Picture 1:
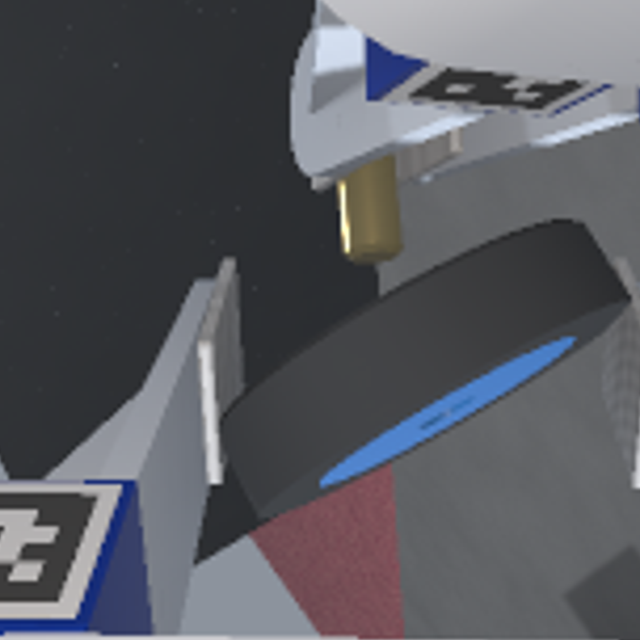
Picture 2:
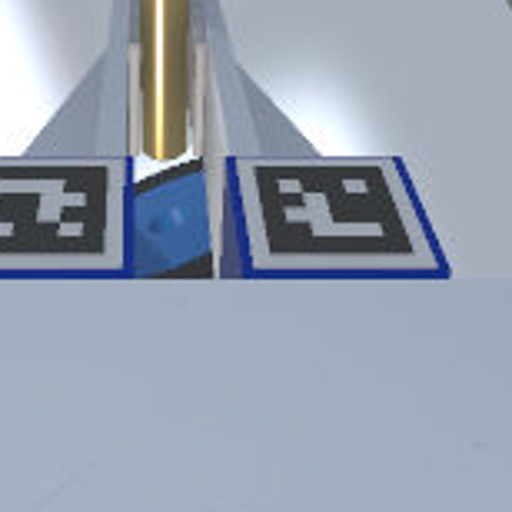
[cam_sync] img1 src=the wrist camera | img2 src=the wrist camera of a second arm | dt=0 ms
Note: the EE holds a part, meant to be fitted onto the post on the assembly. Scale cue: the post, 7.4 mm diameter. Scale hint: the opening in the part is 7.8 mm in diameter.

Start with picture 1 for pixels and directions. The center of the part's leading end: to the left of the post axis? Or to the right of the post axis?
Right
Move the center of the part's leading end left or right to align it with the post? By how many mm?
2.4 mm left
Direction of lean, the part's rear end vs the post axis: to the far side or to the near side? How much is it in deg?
0°
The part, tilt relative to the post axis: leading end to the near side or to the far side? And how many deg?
0°
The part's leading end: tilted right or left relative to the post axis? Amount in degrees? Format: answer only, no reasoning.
24° left
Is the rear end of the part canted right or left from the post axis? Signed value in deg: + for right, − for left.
24
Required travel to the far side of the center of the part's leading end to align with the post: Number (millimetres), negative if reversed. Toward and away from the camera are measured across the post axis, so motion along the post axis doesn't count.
3.1
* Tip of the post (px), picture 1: x=374, y=257
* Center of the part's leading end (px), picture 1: x=400, y=331
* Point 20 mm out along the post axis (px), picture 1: x=388, y=419
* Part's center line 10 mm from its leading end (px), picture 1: x=443, y=405
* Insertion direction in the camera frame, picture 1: [-0.08, -0.97, 0.23]
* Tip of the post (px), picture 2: x=164, y=152
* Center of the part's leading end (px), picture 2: x=170, y=219
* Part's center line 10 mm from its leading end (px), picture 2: x=193, y=274
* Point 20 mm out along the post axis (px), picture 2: x=164, y=258
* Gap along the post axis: 10.1 mm
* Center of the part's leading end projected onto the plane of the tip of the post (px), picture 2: x=170, y=164
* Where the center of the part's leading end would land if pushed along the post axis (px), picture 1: x=392, y=249
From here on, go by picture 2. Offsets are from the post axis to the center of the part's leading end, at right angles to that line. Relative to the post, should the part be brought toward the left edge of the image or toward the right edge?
It should be brought toward the left edge.
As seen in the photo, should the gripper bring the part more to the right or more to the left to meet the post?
It should bring it more to the left.
